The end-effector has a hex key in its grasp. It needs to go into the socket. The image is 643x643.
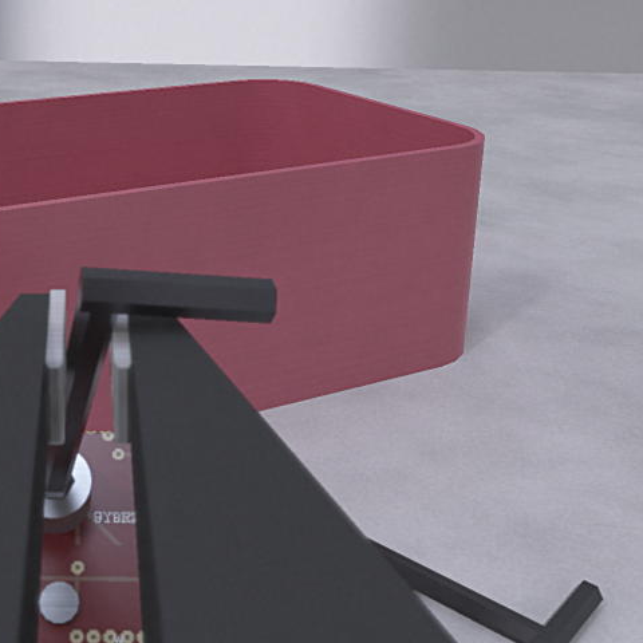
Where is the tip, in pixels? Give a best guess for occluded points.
(54, 478)
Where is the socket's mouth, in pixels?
(53, 480)
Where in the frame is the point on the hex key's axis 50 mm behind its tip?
(97, 309)
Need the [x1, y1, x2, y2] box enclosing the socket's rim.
[37, 465, 70, 495]
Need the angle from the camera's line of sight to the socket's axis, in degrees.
21.6°
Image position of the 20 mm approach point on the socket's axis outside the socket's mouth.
(49, 423)
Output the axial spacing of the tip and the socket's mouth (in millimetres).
0.4 mm
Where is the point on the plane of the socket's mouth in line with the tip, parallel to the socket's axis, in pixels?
(54, 479)
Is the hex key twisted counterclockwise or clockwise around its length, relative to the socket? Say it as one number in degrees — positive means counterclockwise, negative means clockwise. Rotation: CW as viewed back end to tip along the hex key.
+0.5
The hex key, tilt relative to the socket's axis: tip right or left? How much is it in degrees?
Left, 7.2°
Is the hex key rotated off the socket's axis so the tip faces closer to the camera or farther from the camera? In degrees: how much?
Farther, 0.8°
